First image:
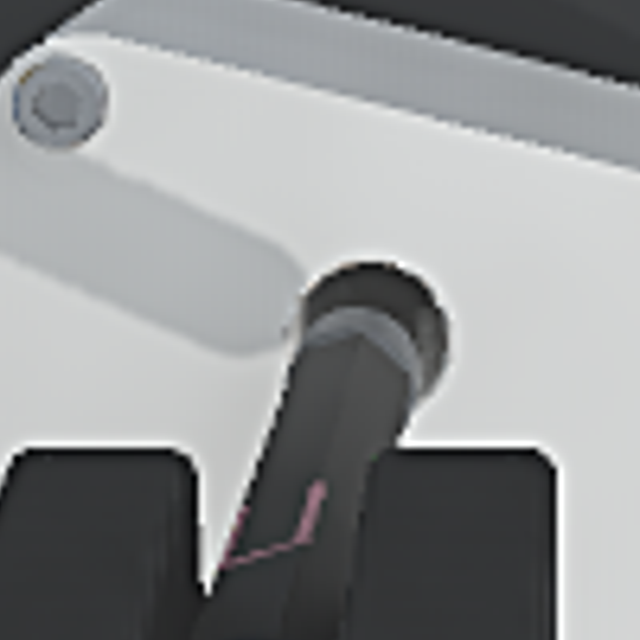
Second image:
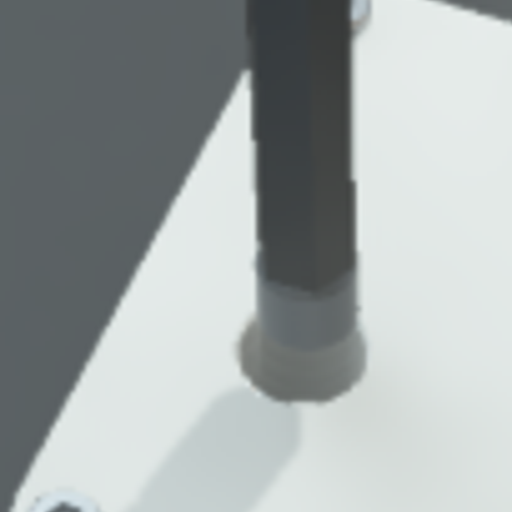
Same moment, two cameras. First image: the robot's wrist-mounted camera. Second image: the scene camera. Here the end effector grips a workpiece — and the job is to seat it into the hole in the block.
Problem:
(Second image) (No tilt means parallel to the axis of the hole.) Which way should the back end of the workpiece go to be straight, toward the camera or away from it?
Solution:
Toward the camera, by 2°.
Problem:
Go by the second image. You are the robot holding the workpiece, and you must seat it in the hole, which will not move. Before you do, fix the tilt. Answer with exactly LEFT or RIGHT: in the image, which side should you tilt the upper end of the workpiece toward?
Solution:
RIGHT
